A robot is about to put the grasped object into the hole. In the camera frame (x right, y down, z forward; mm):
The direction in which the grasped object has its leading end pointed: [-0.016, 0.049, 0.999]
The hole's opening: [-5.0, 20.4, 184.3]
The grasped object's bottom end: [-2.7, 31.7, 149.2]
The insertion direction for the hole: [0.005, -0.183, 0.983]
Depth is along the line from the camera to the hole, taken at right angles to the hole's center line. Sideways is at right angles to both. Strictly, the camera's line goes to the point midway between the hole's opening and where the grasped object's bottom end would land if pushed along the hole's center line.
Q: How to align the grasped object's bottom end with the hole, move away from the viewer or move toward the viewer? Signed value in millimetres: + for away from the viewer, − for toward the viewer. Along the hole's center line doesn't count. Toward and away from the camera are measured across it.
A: -4.4
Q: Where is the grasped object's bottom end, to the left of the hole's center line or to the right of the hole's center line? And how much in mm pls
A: Right, 2.9 mm
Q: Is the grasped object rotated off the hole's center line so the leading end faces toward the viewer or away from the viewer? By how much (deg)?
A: Away, 13°
